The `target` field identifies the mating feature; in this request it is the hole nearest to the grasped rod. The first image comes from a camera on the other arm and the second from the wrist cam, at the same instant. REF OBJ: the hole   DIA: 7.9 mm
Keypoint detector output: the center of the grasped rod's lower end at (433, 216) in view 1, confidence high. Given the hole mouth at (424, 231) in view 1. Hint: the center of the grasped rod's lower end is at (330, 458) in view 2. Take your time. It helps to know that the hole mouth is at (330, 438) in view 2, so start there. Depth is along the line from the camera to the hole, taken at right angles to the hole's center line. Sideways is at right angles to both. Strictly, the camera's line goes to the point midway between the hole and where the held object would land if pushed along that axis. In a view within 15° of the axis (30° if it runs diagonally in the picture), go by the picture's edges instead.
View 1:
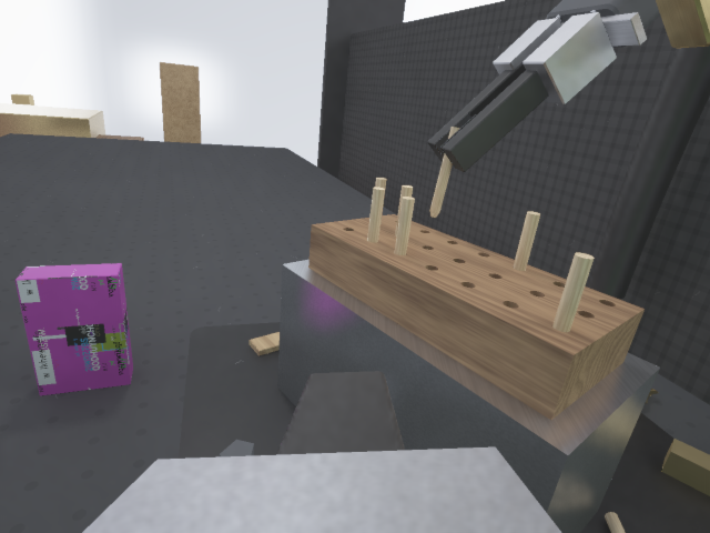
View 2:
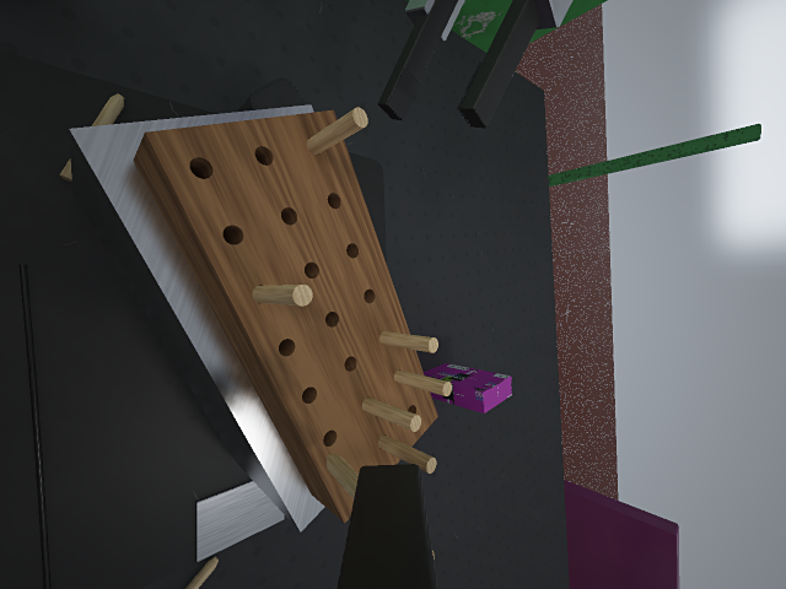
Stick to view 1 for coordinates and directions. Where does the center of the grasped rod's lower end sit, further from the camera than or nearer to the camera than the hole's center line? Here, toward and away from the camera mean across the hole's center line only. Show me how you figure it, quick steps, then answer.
View 1: tip at (433, 216), hole at (424, 231)
View 2: tip at (330, 458), hole at (330, 438)
Let g be the gap along the axis, d the offset away from view 1's camera, and s the offset to the right in view 1
s ≈ 4.5 mm
In view 1 it looks 12.0 mm out along the axis: 0.96 g + 0.27 d = 12.0
In view 2 it looks 7.1 mm across the axis (down is positive): 0.97 d + 0.22 s = 7.1
Solving: g = 10.7 mm, d = 6.3 mm
Answer: Further

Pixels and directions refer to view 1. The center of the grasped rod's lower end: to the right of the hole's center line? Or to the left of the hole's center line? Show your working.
Tip at (433, 216), hole at (424, 231)
Gap along the axis ≈ 10.7 mm
Pushed straight in, it lands at (431, 230)
Its miss has a component of 5.9 px to the right
Scale that way ≈ 1.33 px/mm
Offset = 5.9 / 1.33 = 4.4 mm
Answer: Right

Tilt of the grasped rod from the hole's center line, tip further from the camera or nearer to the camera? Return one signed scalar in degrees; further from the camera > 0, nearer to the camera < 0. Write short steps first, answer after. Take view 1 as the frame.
If it were straight, the grasped rod would be seen about 76° from end-on
It's seen about 83° from end-on
Its back end leans 83 - 76 = 7° further from the camera, so its tip points nearer to the camera
Answer: -7

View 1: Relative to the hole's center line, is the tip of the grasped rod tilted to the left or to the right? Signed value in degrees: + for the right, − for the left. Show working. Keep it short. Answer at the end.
Tip at (433, 216)
50 mm back along its center line: (450, 150)
If it were straight, that would be at (445, 149)
The difference has a component of 5.8 px to the right
At about 1.41 px/mm, that's 5.8 / 1.41 = 4.1 mm
Its back end leans asin(4.1 / 50) = 5° that way, so its tip points to the left
Answer: -5
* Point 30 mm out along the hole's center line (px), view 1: (431, 192)
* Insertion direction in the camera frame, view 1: [-0.10, 0.92, 0.37]
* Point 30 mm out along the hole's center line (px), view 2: (368, 460)
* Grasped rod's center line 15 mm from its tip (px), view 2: (345, 475)
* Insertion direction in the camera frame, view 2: [-0.69, -0.01, 0.73]
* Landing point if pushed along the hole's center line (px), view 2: (318, 450)

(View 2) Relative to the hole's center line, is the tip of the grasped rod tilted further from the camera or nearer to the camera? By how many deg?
3° further
